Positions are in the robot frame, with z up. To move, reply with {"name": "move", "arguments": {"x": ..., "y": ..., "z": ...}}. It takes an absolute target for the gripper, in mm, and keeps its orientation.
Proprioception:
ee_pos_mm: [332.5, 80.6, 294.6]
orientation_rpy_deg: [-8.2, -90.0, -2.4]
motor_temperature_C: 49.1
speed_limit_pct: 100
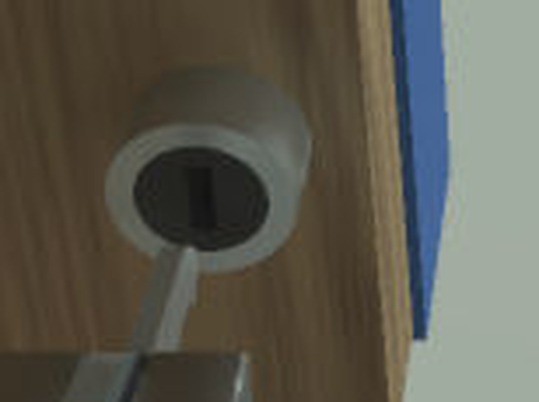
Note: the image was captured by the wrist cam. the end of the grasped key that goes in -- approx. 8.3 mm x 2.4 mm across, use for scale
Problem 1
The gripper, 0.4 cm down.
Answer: {"name": "move", "arguments": {"x": 332.5, "y": 80.6, "z": 290.6}}
